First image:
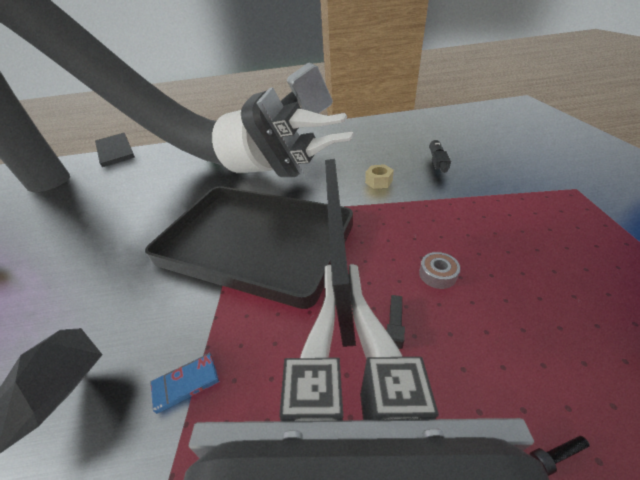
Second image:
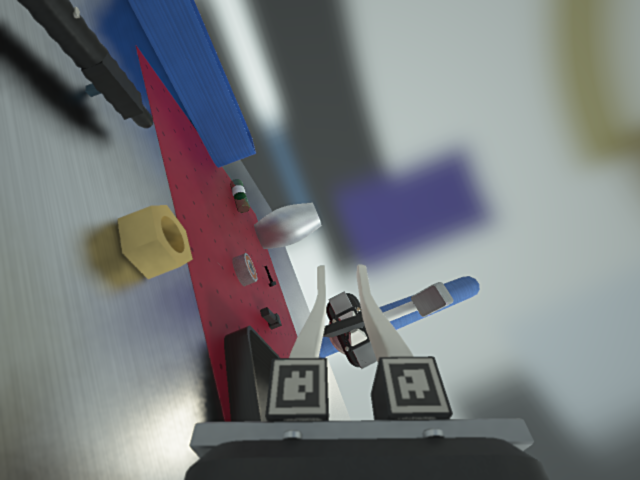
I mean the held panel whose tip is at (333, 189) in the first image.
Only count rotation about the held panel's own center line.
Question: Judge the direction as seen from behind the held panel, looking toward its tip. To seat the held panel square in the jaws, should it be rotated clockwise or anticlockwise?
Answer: Clockwise
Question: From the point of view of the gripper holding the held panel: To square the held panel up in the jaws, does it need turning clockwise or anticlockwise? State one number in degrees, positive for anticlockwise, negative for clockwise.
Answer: -7
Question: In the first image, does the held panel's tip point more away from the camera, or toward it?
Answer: Away
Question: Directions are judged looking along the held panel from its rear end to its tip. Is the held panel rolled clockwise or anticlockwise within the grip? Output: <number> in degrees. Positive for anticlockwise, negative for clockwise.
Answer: 7
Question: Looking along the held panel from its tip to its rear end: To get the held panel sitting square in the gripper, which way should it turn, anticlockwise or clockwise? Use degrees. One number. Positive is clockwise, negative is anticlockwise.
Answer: -7
